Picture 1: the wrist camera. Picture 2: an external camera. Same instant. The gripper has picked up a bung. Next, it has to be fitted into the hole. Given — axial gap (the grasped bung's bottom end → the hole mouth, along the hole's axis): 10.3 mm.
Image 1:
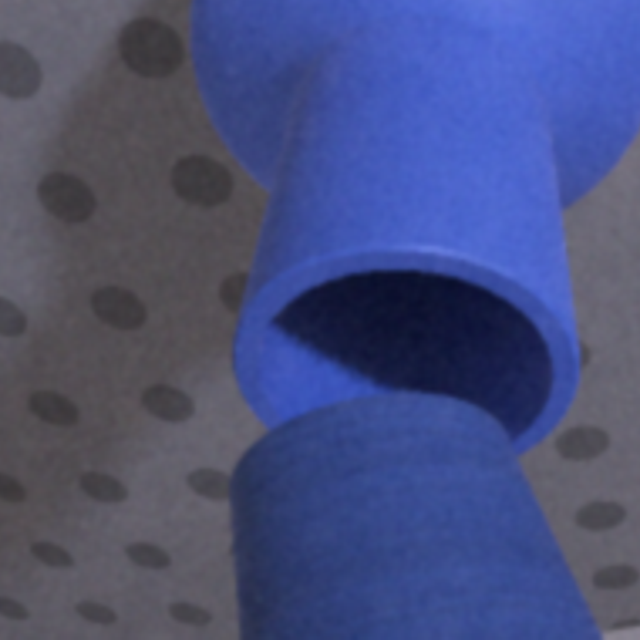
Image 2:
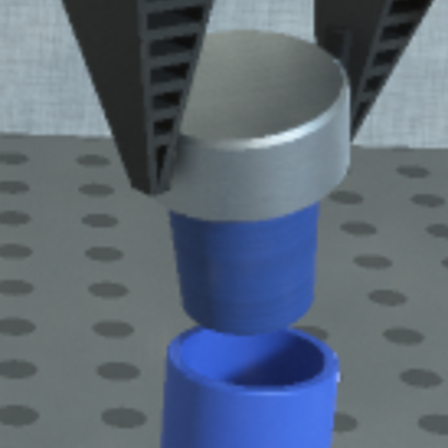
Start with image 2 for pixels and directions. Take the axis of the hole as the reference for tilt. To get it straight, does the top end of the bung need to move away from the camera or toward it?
Away
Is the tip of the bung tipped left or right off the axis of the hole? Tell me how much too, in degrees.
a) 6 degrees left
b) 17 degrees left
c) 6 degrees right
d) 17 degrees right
c
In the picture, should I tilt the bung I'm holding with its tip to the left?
Yes
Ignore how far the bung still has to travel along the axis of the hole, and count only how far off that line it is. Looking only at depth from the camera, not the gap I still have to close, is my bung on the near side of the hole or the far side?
It's on the far side.
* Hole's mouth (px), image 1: (404, 378)
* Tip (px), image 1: (372, 480)
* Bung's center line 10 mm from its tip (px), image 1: (398, 581)
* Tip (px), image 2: (247, 294)
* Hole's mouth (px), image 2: (253, 355)
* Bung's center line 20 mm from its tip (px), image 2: (243, 198)
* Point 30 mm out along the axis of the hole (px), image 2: (266, 193)
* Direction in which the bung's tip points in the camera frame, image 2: [0.06, 0.75, 0.66]
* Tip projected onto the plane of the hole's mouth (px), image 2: (243, 348)
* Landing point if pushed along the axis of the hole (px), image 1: (379, 393)
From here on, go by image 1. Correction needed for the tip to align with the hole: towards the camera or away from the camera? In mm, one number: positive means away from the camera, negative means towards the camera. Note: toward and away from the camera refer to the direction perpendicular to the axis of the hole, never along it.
-2.2
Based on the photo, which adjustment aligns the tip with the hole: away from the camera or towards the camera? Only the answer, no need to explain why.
Towards
